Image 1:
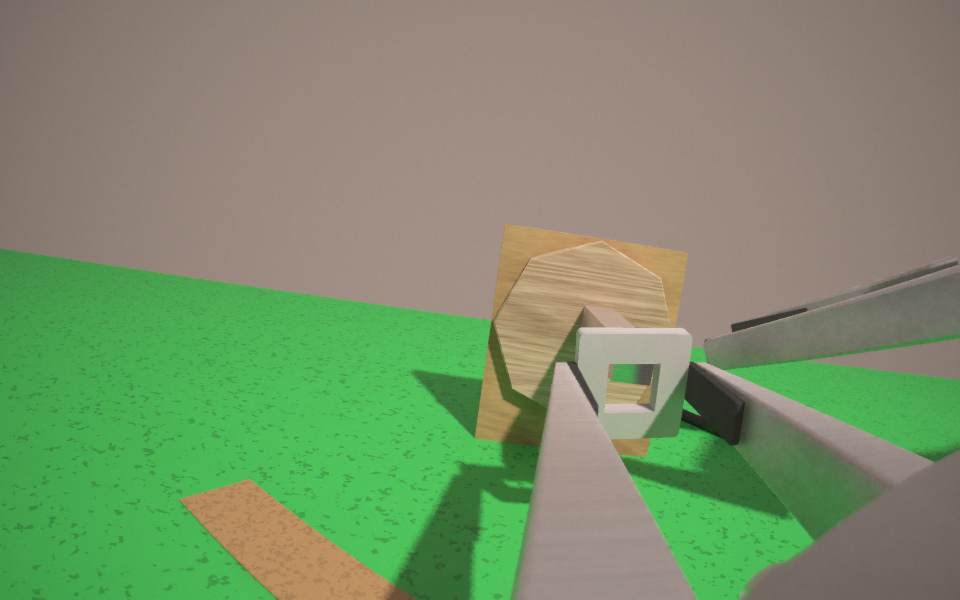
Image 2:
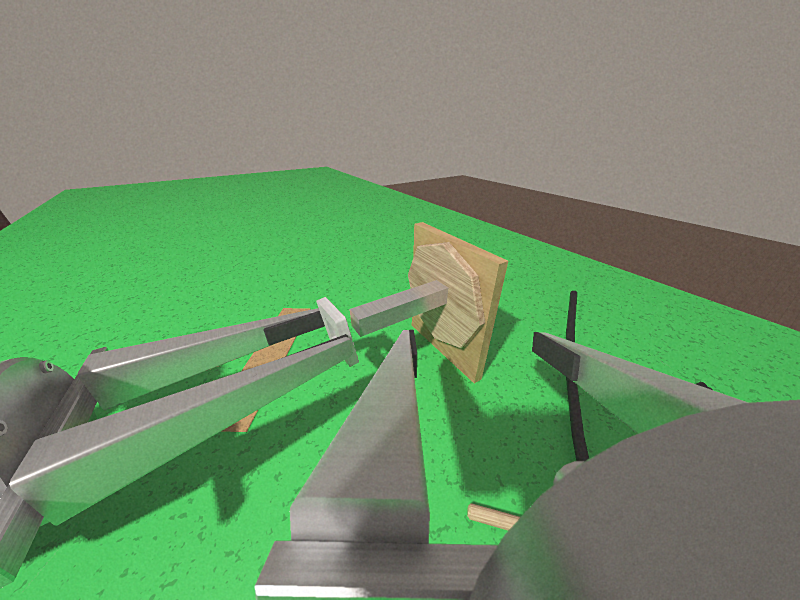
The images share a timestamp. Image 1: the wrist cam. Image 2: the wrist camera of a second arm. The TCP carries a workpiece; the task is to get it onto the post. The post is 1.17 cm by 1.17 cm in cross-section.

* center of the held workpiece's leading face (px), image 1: [627, 380]
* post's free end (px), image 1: [634, 363]
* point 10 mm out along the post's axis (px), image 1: [643, 373]
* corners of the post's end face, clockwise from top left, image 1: [618, 341], [658, 346], [649, 385], [610, 381]
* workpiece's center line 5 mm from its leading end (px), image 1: [632, 387]
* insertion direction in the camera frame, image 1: [0.01, -0.16, 0.99]
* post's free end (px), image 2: [354, 322]
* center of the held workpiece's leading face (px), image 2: [342, 328]
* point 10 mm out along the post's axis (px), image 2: [337, 329]
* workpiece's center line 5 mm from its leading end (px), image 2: [333, 332]
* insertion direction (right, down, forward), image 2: [0.84, -0.29, 0.45]
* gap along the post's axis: 7 mm
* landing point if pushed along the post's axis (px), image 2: [353, 324]
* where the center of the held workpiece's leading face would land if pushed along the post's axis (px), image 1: [622, 373]

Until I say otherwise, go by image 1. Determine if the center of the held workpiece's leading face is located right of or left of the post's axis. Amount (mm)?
3 mm left

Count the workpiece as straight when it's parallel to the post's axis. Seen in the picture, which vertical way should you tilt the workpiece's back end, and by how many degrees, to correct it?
Up, 6°

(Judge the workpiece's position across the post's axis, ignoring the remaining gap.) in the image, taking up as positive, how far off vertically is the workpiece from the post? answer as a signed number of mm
-3 mm

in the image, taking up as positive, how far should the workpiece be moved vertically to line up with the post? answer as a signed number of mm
+3 mm

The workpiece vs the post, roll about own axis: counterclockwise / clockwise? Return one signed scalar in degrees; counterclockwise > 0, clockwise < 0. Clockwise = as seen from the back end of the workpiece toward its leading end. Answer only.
7

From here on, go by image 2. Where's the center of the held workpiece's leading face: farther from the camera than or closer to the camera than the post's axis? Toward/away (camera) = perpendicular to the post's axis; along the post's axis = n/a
farther

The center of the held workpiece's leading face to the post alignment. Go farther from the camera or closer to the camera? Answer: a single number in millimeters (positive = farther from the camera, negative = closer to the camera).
-4
